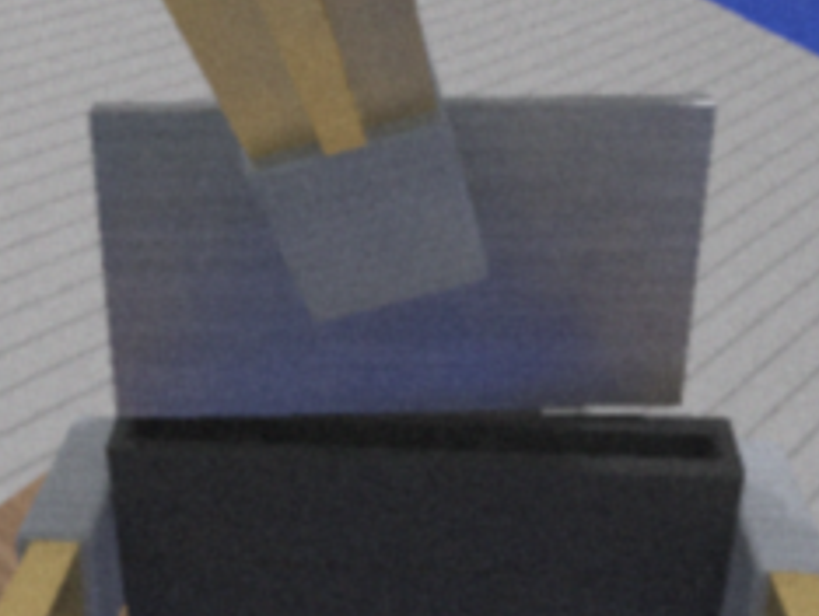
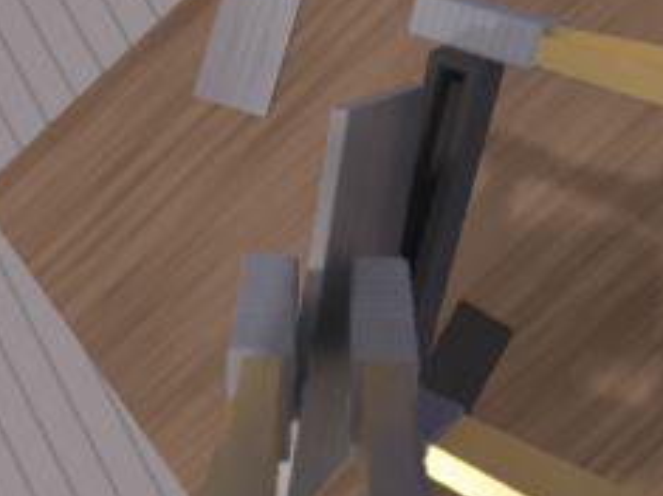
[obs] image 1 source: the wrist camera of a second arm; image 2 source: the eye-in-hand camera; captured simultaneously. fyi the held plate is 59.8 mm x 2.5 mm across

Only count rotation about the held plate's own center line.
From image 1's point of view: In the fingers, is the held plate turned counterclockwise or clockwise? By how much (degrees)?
clockwise, 8°

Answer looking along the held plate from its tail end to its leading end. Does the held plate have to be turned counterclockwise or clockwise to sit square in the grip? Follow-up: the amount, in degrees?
counterclockwise, 8°

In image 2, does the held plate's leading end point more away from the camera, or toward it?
away

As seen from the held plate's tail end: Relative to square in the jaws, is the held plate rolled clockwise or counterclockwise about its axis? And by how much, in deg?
clockwise, 8°
